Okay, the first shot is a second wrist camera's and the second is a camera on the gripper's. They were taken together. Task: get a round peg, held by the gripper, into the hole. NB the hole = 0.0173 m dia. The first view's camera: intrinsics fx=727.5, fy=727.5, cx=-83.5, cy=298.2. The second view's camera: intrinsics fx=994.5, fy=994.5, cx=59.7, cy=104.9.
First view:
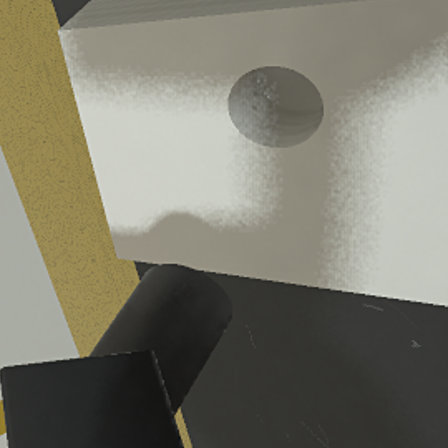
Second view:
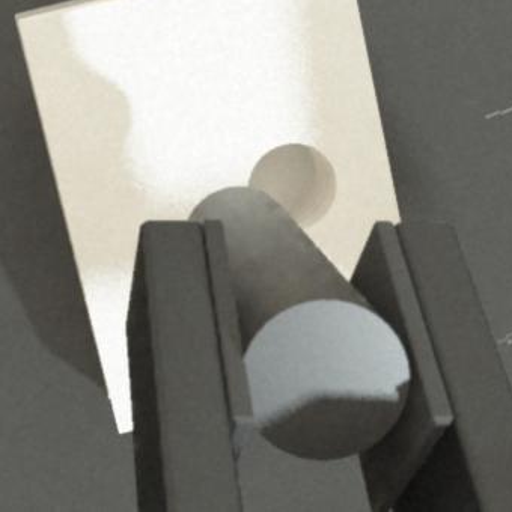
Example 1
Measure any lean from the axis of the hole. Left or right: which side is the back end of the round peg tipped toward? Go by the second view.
Left
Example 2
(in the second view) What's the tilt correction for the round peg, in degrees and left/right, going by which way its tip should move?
3° left
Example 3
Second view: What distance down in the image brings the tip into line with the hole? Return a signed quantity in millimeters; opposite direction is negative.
0
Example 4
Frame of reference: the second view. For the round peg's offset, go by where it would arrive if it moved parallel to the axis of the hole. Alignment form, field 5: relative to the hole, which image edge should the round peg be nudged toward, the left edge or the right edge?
Right edge
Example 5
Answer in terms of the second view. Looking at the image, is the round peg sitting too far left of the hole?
Yes
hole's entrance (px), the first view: (273, 108)
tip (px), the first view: (186, 298)
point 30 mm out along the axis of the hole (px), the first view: (208, 199)
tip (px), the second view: (237, 239)
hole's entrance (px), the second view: (292, 187)
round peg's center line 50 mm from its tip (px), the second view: (314, 364)
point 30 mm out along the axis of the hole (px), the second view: (342, 226)
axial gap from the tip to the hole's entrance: 36 mm
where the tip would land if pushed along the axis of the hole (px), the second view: (196, 190)
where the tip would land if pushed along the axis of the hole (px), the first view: (261, 186)
